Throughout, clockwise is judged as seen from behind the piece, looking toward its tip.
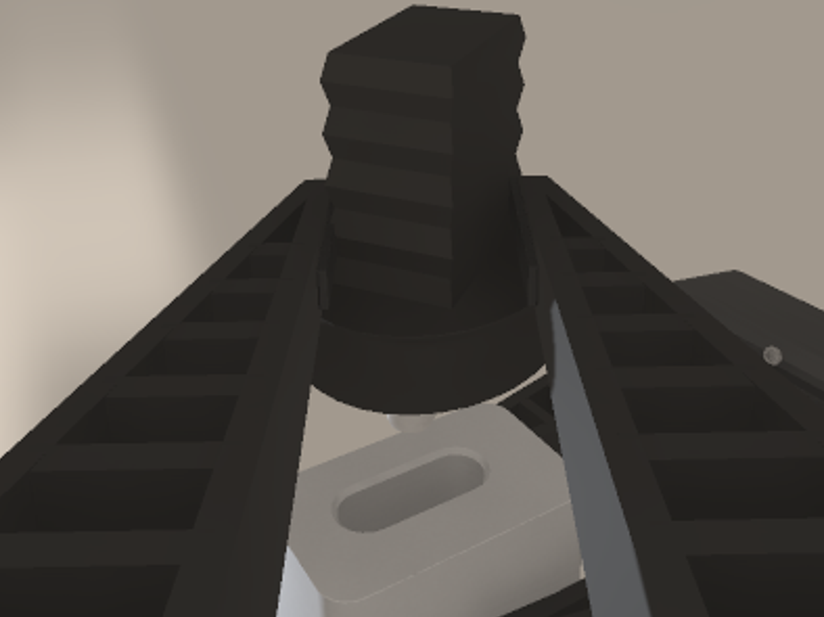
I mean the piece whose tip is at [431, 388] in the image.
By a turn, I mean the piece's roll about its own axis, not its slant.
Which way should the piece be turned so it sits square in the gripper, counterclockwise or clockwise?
Counterclockwise

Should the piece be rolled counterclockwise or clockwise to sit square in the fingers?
Counterclockwise
